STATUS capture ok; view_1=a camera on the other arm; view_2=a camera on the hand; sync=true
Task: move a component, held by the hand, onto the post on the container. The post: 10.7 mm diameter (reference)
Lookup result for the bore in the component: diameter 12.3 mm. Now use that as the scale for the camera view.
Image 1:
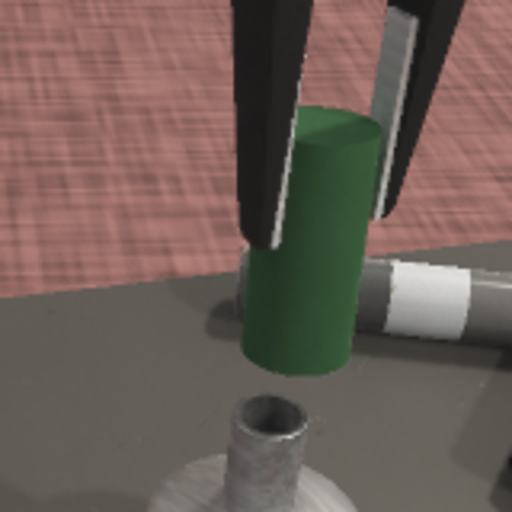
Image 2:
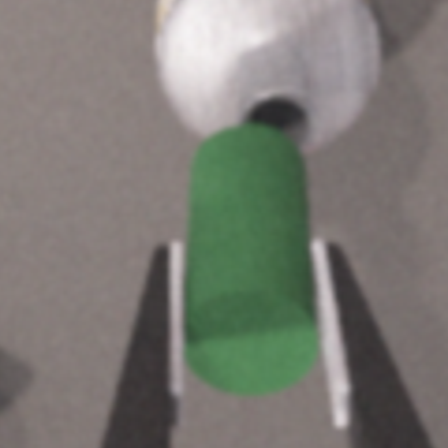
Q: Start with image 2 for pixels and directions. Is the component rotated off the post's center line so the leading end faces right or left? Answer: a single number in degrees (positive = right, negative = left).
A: 3
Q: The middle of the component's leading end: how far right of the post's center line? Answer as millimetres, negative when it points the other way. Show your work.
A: Leading end at (248, 171), post at (278, 127)
Gap along the axis ≈ 8.0 mm
Pushed straight on, it lands at (245, 140)
Its miss has a component of 34.0 px left
Scale that way ≈ 7.42 px/mm
Offset = 34.0 / 7.42 = 4.6 mm
Final answer: -4.6
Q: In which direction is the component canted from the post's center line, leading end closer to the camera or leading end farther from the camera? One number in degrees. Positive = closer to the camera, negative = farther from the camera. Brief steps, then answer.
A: Leading end at (248, 171)
30 mm back along its center line: (249, 335)
If it were straight, that would be at (261, 311)
The difference has a component of 23.5 px farther from the camera
At about 7.73 px/mm, that's 23.5 / 7.73 = 3.0 mm
Its back end leans asin(3.0 / 30) = 6° that way, so its leading end points closer to the camera
Final answer: 6
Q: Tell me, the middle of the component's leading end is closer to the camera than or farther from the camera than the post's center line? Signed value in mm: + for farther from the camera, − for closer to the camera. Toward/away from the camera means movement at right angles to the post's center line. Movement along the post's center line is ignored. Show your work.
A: Image 2: leading end at (248, 171), post at (278, 127)
Image 1: leading end at (295, 351), post at (270, 414)
Let g be the gap along the axis, d the offset away from image 2's camera, and s the offset to the right in image 2
s ≈ -4.6 mm
In image 2 it looks 5.1 mm out along the axis: 0.48 g + 0.88 d + 0.02 s = 5.1
In image 1 it looks 9.0 mm out along the axis: 0.8 g + 0.41 d - 0.43 s = 9.0
Solving: g = 8.0 mm, d = 1.5 mm
Final answer: 1.5
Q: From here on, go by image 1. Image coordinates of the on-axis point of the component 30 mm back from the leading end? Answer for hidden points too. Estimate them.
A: (319, 135)
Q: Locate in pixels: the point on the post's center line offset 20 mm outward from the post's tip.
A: (288, 290)
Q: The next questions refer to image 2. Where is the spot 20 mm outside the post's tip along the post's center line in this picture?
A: (289, 206)
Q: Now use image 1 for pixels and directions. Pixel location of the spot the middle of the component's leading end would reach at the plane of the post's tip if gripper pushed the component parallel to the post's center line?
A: (287, 398)
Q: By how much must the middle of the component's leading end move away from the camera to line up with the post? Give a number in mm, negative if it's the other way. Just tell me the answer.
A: -4.4
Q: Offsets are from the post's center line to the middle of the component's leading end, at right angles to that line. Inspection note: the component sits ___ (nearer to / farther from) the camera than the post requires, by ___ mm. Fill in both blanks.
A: Farther from, 4.4 mm
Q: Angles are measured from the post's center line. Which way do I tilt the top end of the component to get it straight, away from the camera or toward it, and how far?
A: Toward the camera, 6 degrees
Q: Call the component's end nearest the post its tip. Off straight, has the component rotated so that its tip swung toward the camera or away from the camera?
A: Toward the camera
